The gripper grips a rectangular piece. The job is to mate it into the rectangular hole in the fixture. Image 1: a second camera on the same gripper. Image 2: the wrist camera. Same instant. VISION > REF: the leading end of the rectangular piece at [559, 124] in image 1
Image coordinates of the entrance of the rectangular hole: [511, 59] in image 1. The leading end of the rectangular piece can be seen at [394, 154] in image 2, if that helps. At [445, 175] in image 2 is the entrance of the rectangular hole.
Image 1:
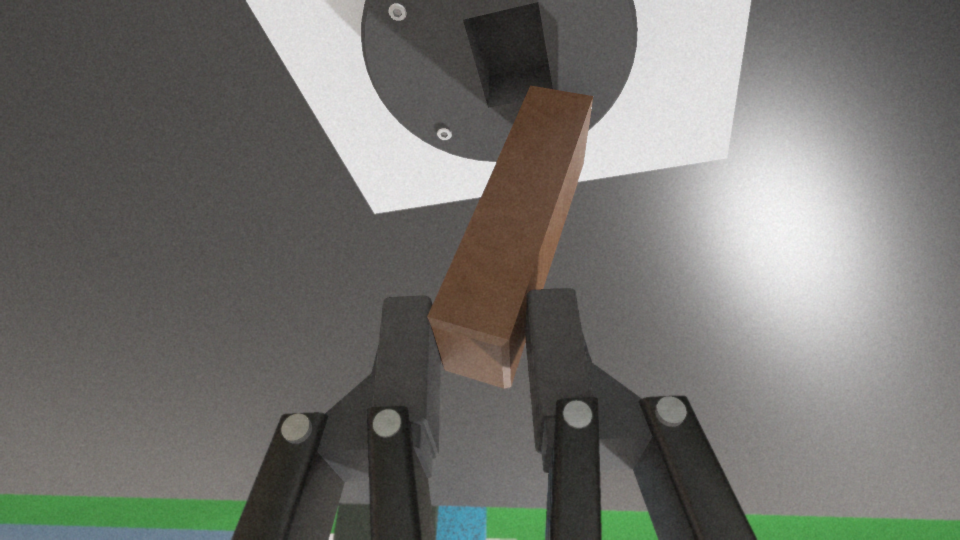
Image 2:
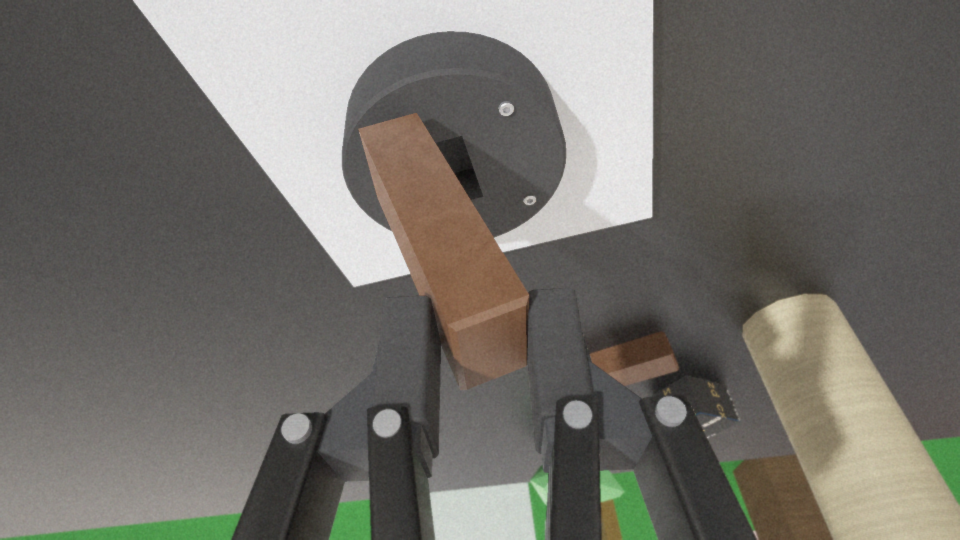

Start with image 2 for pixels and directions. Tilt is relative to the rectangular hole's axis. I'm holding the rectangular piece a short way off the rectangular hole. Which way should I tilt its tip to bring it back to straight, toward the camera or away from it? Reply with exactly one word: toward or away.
toward
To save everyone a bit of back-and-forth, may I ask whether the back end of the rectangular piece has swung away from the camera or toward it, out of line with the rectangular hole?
Toward
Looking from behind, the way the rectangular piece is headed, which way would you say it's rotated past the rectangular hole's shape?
Clockwise.
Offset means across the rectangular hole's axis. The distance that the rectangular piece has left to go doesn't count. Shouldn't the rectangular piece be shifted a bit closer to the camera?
No
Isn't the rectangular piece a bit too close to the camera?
Yes
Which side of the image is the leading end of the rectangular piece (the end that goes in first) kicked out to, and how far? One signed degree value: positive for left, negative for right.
17°
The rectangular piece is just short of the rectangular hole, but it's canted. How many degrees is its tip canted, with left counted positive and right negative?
+17°
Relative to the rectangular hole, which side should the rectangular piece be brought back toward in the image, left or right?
Right
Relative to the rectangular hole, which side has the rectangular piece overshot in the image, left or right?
Left
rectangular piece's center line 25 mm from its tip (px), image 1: [534, 191]
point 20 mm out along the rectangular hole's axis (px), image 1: [510, 107]
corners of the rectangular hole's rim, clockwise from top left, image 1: [462, 19], [538, 2], [553, 95], [488, 107]
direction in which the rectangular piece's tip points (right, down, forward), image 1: [0.33, -0.80, 0.50]
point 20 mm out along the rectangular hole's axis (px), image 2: [448, 221]
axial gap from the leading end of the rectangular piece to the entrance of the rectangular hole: 6.8 mm
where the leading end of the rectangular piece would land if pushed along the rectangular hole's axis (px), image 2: [395, 140]
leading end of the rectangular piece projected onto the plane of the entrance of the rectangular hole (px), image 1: [558, 108]
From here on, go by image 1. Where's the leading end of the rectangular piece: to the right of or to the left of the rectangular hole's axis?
right
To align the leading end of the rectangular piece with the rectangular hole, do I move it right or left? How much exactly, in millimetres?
12.0 mm left
